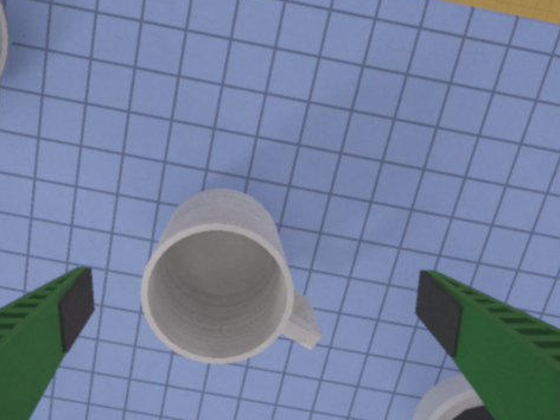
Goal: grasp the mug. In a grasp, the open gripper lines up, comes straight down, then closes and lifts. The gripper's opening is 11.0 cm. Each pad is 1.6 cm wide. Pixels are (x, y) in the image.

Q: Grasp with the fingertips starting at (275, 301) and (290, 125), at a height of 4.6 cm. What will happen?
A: A finger hits the mug on the way in.
